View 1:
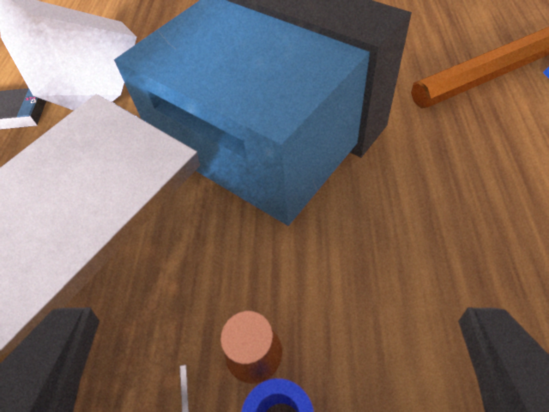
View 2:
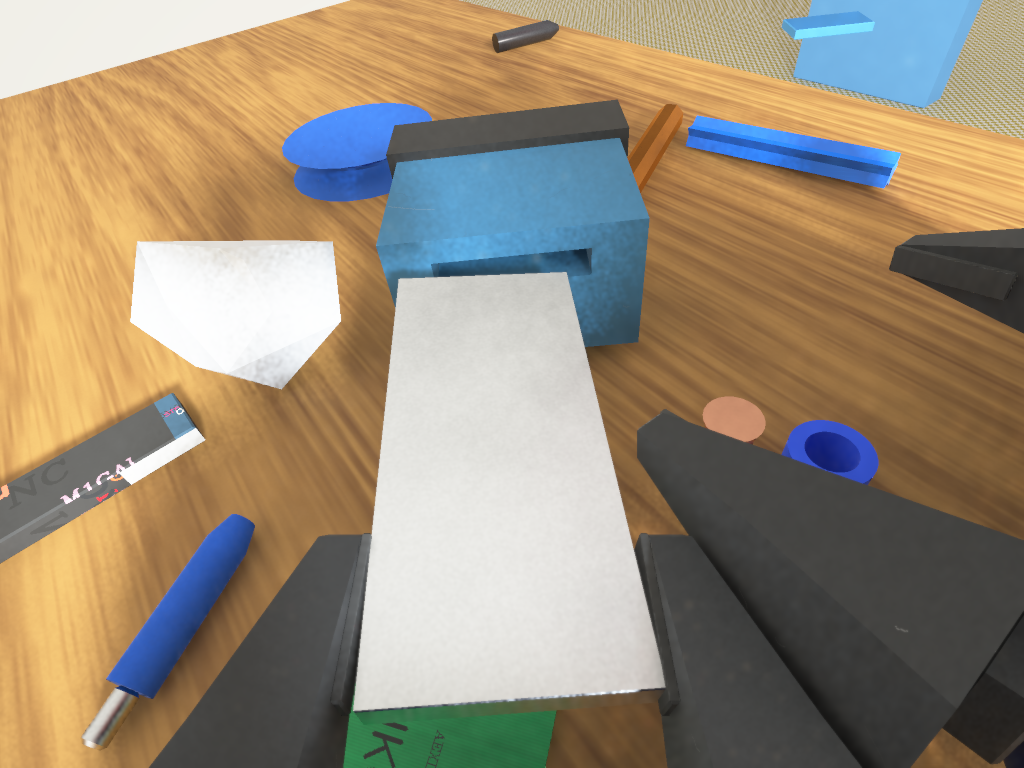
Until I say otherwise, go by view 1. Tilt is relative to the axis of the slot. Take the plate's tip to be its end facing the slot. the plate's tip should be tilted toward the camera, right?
yes
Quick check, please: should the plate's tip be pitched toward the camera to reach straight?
Yes
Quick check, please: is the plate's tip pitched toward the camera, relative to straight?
No
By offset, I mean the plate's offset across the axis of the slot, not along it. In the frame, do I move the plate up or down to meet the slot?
down
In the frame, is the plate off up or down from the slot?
up
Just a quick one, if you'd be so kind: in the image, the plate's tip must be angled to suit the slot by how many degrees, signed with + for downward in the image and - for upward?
+2°
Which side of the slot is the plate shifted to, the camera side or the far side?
The far side, 1.6 mm.
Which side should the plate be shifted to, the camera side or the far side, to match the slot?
The camera side, 1.6 mm.
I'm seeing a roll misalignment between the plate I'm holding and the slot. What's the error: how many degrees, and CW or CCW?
6° CW
